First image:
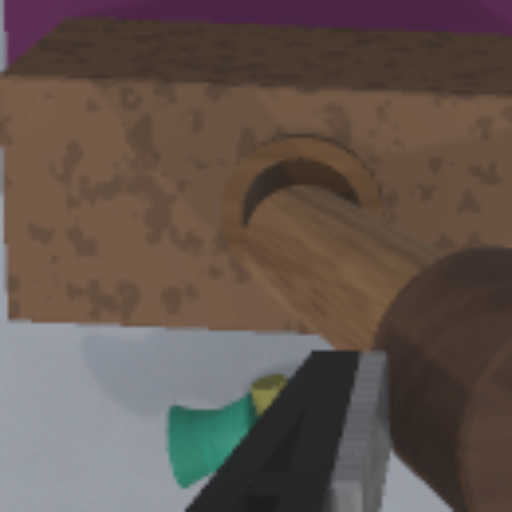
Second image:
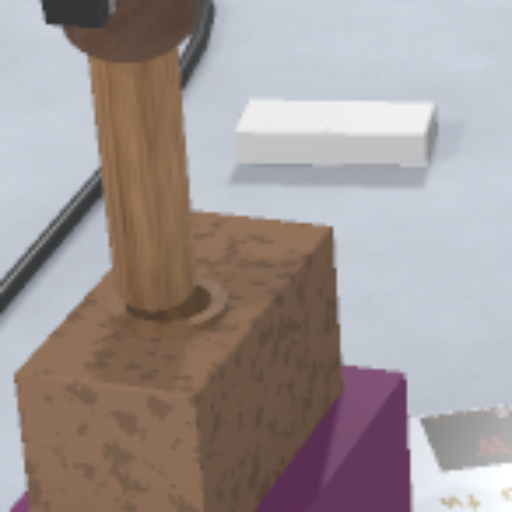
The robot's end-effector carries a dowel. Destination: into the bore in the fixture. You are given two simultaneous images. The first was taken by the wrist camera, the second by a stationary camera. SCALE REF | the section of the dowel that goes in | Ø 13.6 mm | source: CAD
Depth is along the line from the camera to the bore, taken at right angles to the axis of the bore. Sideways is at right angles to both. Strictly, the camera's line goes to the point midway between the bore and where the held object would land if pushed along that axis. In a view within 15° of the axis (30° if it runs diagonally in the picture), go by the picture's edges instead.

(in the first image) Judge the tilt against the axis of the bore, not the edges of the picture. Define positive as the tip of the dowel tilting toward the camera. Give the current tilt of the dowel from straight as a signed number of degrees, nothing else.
-17
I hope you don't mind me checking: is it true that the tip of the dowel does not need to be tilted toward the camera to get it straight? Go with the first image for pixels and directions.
No
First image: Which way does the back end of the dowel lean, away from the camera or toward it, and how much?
Toward the camera, 17 degrees.
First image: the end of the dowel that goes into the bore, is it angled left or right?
left
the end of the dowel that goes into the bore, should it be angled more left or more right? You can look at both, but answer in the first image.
right
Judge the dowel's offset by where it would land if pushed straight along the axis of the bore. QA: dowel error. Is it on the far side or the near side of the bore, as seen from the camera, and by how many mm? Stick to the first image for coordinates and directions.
Far side, 2.1 mm
